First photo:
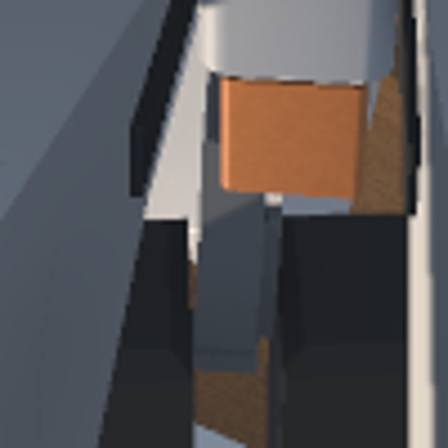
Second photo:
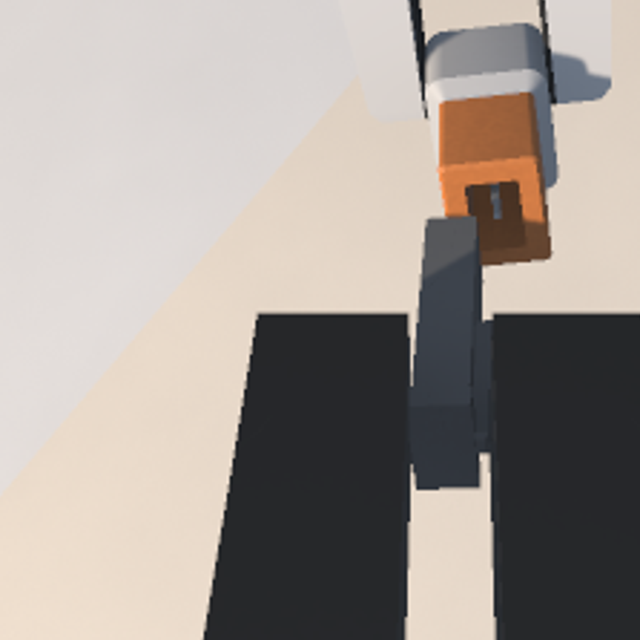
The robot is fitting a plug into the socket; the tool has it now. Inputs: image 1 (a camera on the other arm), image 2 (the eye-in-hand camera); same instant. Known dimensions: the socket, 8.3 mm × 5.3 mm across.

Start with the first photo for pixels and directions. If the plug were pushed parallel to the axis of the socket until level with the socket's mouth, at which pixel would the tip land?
(238, 100)
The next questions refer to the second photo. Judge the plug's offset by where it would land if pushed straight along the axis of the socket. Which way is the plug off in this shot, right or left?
It's off to the left.
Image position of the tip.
(455, 247)
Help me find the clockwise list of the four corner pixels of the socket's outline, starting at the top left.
(464, 185), (518, 180), (527, 246), (474, 251)
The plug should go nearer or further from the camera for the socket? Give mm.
Nearer, 4 mm.
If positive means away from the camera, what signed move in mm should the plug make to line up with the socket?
-4 mm
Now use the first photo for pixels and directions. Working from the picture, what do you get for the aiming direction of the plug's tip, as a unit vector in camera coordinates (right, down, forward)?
[0.02, -0.80, -0.60]
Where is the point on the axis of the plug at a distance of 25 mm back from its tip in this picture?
(225, 324)
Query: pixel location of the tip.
(238, 103)
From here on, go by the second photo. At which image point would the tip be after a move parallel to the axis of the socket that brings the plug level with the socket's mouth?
(454, 245)
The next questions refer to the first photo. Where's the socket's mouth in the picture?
(296, 133)
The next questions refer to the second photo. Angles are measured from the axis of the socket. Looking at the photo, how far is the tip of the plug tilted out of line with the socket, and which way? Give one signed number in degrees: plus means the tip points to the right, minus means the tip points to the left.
2°
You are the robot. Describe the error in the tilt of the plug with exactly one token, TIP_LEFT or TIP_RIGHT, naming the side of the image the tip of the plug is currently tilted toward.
TIP_RIGHT
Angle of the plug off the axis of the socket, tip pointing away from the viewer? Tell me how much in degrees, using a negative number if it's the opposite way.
1
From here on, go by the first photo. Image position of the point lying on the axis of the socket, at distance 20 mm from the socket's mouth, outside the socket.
(291, 310)
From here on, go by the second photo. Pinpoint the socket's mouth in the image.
(496, 216)
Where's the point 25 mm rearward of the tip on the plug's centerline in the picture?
(443, 445)
